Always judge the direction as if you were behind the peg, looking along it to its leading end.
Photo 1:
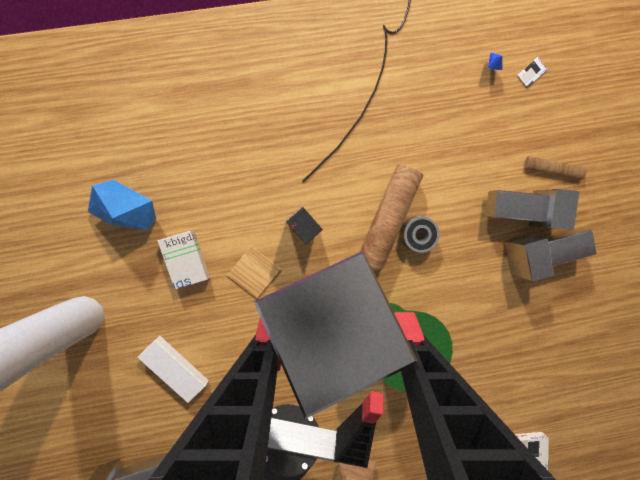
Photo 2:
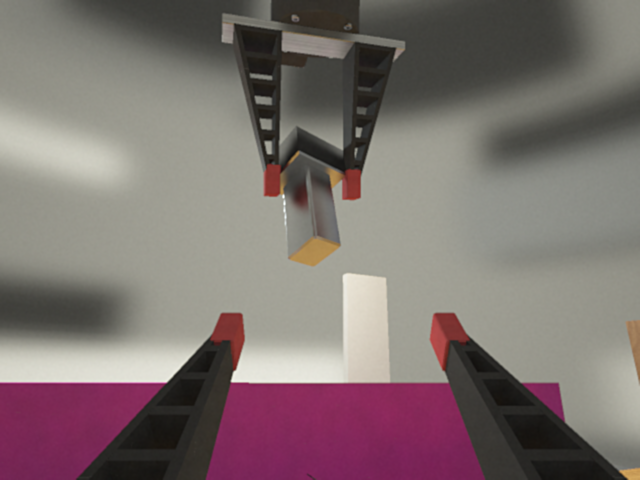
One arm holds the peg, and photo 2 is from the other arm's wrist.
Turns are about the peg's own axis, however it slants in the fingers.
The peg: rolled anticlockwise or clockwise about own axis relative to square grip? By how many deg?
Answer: 25° anticlockwise
